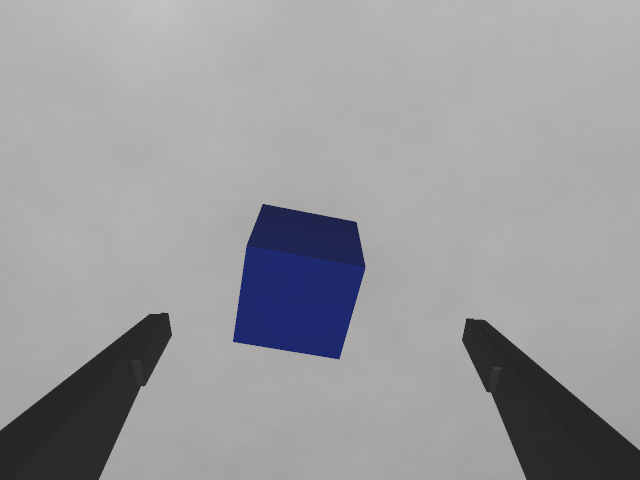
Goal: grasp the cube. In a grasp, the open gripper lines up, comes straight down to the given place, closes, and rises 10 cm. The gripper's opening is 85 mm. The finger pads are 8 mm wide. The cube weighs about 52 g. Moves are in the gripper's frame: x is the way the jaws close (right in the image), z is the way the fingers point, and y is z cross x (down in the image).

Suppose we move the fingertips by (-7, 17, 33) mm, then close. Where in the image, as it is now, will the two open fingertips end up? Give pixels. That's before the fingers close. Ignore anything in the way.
(187, 308) and (410, 312)

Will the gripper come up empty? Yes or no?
No

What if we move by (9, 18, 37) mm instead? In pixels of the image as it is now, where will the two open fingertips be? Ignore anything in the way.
(231, 305) and (448, 309)

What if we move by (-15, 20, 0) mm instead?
(131, 376) and (405, 381)
